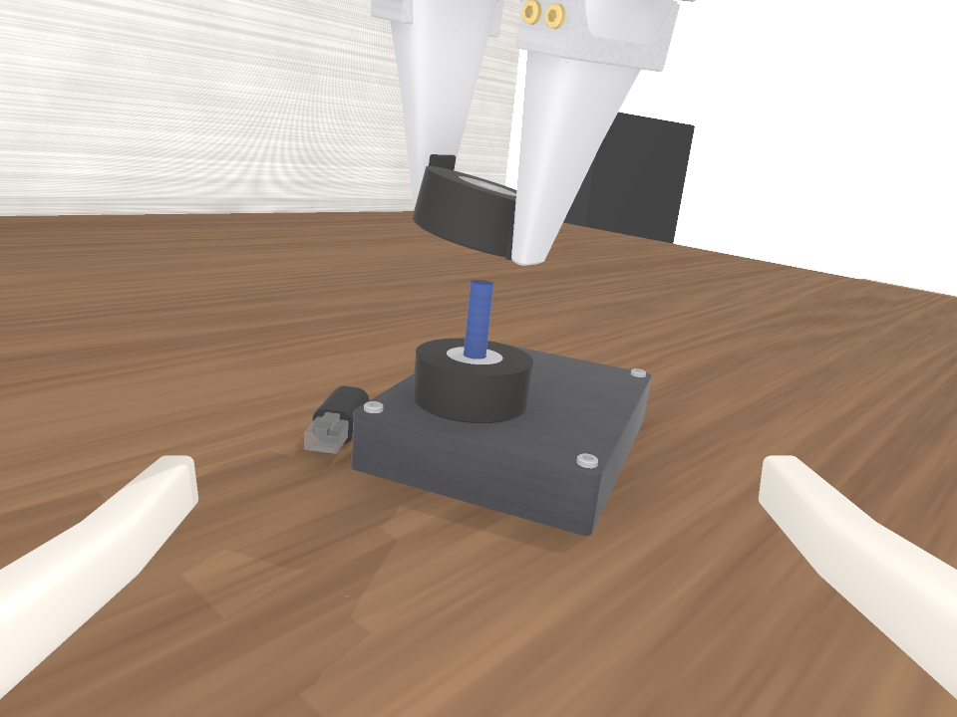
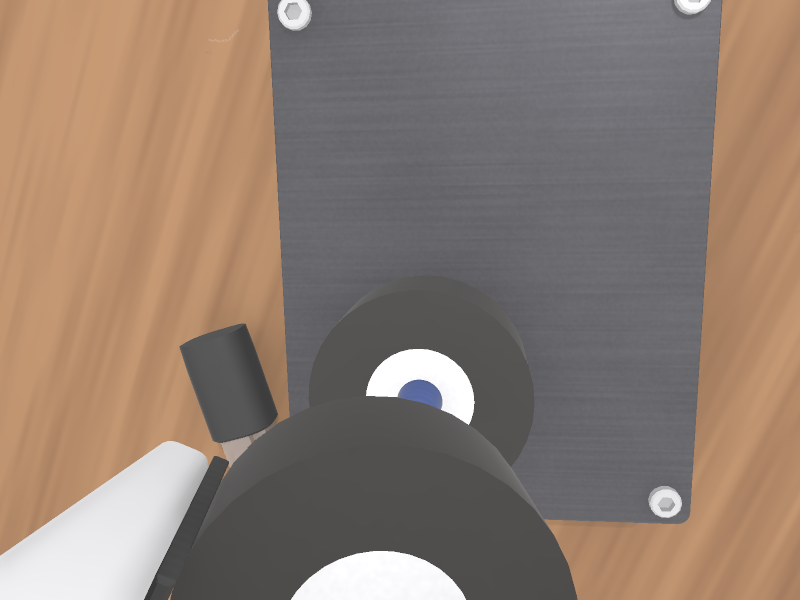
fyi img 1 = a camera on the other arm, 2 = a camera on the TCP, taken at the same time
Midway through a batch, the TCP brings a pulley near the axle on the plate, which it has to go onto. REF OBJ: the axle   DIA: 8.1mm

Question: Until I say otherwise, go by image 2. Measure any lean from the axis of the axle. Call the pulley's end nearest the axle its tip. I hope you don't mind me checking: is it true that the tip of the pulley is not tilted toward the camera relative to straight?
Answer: Yes

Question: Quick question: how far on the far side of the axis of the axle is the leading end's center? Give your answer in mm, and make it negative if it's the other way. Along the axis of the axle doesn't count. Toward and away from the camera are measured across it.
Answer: 6

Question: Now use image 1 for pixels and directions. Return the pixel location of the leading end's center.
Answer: (472, 237)

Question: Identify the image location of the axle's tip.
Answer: (482, 282)

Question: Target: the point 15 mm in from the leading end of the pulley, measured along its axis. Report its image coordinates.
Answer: (486, 193)

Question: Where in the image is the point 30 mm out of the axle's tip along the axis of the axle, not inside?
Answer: (491, 193)

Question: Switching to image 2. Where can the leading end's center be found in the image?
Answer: (370, 555)

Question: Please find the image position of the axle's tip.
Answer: (404, 462)

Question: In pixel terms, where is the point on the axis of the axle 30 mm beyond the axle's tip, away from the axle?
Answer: (374, 587)

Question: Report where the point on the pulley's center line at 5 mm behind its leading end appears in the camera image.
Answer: (371, 576)

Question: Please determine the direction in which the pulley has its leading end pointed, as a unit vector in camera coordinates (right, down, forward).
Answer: [-0.09, -0.14, 0.99]

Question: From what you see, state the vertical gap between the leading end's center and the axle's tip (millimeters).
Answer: 15 mm

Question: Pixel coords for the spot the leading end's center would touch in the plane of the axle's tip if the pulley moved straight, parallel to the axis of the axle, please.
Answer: (386, 496)

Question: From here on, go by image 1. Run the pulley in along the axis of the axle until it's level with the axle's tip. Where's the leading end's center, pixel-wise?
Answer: (468, 283)

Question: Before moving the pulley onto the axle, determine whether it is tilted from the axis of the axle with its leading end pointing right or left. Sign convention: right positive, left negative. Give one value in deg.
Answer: -11.4

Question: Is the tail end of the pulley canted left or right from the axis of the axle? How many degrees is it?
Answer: Right, 11.4°
